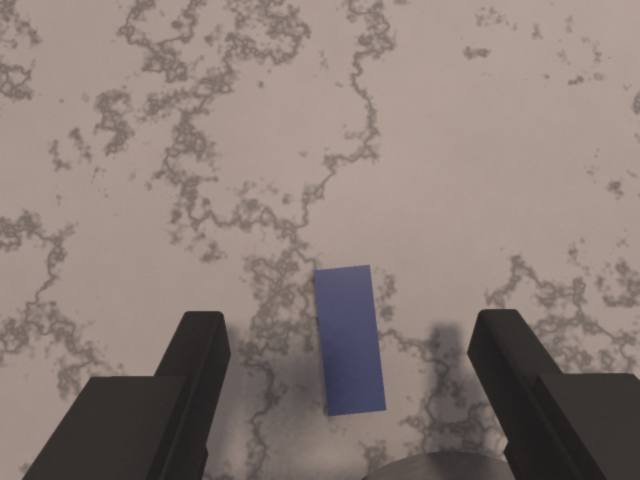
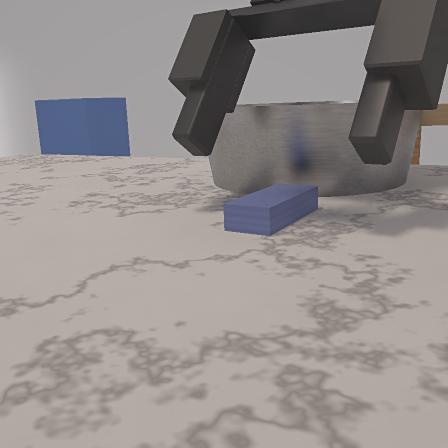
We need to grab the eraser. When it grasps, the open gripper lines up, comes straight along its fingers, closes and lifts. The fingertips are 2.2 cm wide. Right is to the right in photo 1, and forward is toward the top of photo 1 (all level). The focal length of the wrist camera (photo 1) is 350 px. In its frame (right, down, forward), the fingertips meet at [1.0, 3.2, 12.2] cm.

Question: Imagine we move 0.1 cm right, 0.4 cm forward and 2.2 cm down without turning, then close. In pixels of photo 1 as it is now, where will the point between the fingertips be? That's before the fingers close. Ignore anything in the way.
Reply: [347, 312]

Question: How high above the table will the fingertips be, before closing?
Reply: 1.3 cm

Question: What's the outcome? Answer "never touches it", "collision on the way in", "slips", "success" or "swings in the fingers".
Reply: success

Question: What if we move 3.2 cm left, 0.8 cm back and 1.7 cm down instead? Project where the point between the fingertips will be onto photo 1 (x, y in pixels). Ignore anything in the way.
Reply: [265, 343]

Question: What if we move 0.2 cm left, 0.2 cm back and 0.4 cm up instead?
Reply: [345, 337]

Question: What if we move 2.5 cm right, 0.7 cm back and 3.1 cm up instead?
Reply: [455, 378]
